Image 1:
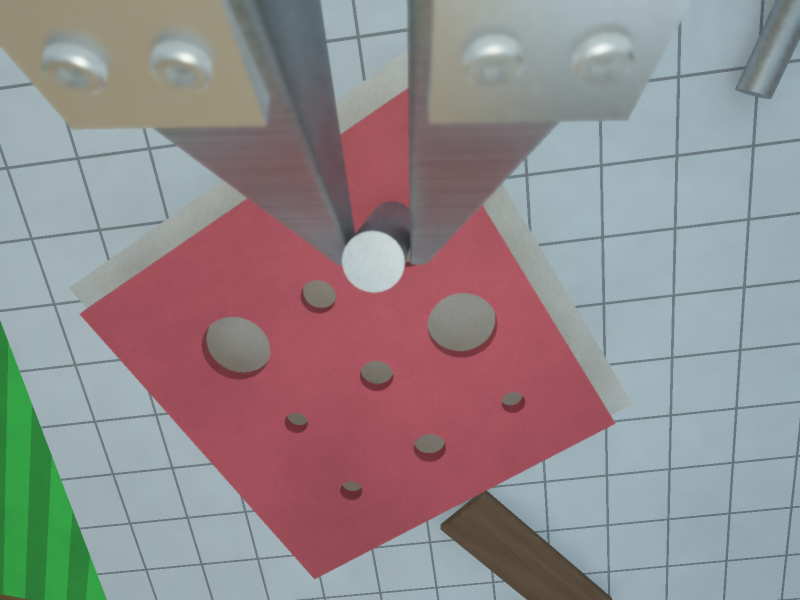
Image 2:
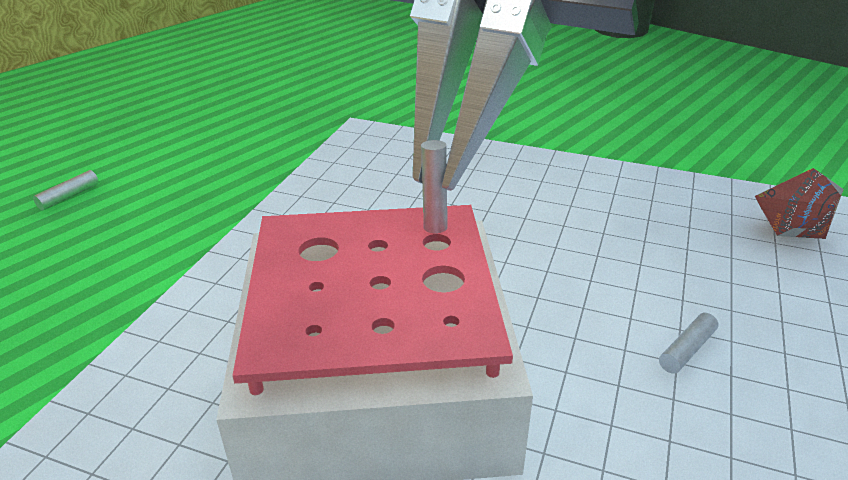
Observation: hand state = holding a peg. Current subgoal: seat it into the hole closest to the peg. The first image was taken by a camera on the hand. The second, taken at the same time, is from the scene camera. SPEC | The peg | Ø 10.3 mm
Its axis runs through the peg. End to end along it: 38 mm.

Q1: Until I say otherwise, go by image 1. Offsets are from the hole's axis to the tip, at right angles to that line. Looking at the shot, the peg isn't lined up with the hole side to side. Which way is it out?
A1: Left
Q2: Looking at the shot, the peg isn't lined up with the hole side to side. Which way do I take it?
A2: Right
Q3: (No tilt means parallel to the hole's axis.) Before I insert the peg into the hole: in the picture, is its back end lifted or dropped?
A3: Lifted
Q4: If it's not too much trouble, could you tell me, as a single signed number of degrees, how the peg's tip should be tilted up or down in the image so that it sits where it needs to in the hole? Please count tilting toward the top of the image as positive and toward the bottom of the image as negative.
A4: +4°
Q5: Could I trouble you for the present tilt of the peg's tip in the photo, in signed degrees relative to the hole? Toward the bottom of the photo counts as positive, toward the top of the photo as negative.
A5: +4°
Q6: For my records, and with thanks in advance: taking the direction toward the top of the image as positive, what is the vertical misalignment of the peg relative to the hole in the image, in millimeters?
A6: +5 mm
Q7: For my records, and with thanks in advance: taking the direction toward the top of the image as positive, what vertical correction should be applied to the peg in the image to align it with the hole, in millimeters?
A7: -5 mm
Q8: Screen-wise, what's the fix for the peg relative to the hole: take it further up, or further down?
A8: Take it further down on the screen.
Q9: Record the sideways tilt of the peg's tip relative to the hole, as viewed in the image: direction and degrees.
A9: Right, 3°
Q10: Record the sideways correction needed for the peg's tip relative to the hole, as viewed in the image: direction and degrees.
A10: Left, 3°
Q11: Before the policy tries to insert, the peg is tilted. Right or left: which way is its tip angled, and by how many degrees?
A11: Right, 3 degrees
